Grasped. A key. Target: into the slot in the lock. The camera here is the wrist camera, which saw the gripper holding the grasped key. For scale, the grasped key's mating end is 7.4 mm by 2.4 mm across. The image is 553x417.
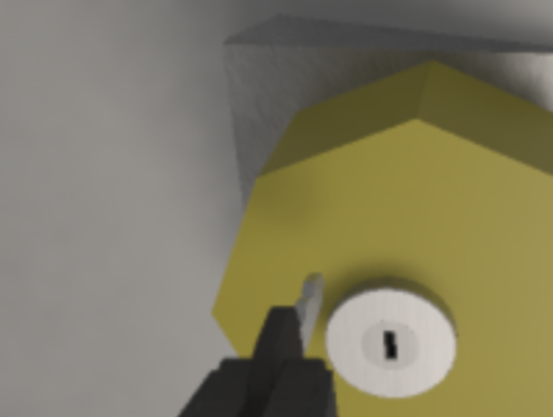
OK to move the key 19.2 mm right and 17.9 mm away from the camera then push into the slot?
Yes. It's already straight, so go ahead.
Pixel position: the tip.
[317, 276]
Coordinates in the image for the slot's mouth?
[390, 345]
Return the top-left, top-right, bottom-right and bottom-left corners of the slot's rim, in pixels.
[383, 331], [396, 331], [397, 360], [384, 360]
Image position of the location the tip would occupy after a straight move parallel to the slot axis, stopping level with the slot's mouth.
[324, 256]
